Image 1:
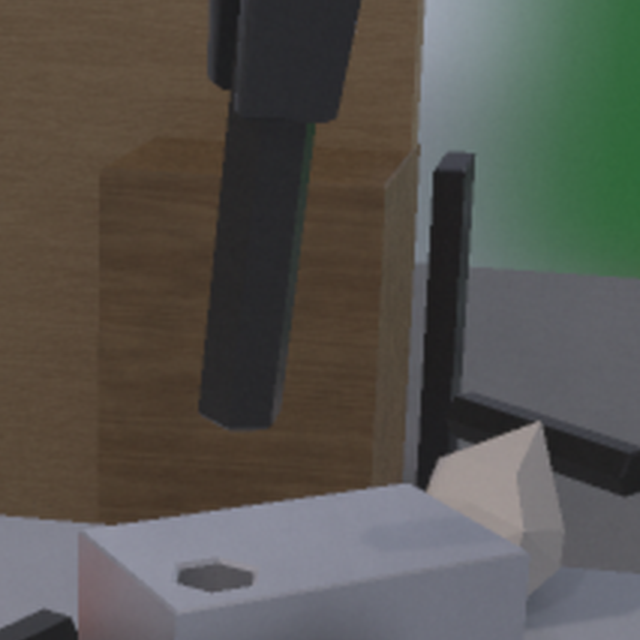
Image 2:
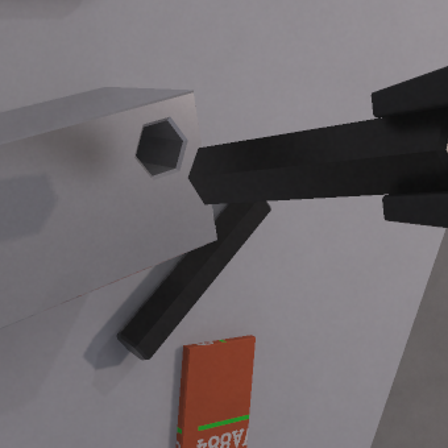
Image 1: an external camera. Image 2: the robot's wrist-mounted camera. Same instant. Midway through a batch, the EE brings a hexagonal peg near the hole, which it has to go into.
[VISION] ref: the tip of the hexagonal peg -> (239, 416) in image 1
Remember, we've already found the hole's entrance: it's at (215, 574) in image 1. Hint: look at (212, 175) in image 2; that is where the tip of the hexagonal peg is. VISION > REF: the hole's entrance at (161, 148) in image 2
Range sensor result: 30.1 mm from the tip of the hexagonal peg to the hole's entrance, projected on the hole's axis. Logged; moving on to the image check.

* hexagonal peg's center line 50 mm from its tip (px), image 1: (267, 164)
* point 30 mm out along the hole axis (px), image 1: (218, 424)
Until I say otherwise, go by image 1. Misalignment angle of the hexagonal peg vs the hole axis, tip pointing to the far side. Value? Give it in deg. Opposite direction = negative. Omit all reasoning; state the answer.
+9
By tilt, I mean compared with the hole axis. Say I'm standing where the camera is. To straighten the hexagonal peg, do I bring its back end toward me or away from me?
Away
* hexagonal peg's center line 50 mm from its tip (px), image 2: (358, 159)
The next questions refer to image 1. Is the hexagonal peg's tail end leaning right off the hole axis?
yes
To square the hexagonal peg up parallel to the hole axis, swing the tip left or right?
right
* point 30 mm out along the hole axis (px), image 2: (227, 158)
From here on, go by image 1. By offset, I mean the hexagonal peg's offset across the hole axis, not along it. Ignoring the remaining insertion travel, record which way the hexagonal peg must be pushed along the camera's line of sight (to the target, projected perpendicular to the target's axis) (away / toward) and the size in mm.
Toward, 5.1 mm
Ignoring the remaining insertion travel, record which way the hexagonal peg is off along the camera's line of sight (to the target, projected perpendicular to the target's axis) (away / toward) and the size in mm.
Away, 5.1 mm
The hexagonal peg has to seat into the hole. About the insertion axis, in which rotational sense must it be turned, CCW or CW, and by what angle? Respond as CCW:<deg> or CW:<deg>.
CCW:11
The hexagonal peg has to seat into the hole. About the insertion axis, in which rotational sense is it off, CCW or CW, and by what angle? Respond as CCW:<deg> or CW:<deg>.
CW:11
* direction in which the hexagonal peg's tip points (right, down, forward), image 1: [-0.13, 0.89, 0.44]
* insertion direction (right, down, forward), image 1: [-0.04, 0.95, 0.29]
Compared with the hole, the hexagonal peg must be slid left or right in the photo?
Left
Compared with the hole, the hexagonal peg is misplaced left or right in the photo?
Right
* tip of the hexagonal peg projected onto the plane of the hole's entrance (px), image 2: (147, 163)
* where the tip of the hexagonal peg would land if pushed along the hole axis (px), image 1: (235, 565)
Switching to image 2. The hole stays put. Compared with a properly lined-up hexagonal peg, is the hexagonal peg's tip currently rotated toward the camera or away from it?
The tip is rotated 4° away from the camera.
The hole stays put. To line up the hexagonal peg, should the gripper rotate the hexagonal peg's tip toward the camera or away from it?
Rotate the tip 4° toward the camera.
